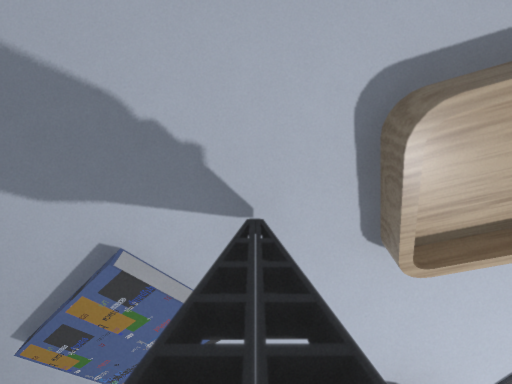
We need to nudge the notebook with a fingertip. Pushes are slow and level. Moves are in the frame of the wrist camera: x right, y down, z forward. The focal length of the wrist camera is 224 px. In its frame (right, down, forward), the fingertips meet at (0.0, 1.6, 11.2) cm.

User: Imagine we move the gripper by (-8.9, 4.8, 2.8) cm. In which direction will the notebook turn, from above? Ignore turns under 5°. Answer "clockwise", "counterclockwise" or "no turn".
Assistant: counterclockwise

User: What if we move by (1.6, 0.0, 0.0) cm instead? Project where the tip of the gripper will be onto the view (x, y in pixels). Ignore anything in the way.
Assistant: (287, 223)

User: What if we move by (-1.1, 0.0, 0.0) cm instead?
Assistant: (233, 223)

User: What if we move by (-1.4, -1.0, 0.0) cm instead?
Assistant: (226, 203)
